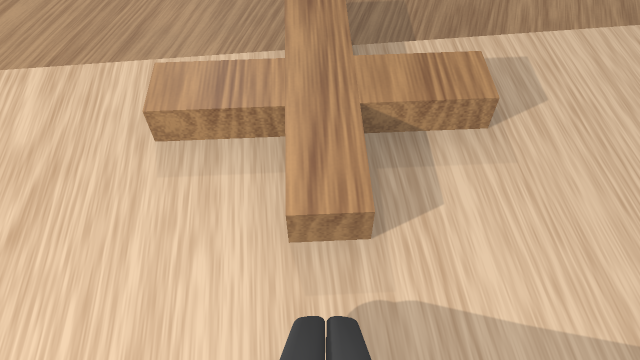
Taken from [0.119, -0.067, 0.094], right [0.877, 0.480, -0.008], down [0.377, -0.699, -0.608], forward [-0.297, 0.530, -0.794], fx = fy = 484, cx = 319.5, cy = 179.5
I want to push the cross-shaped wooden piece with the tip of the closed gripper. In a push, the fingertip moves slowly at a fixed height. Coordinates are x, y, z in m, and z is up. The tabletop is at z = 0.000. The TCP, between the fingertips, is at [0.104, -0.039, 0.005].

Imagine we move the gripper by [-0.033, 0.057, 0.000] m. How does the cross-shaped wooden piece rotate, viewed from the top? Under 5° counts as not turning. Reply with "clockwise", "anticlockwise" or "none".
none

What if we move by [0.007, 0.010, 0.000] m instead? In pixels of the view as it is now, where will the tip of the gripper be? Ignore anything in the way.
[380, 305]
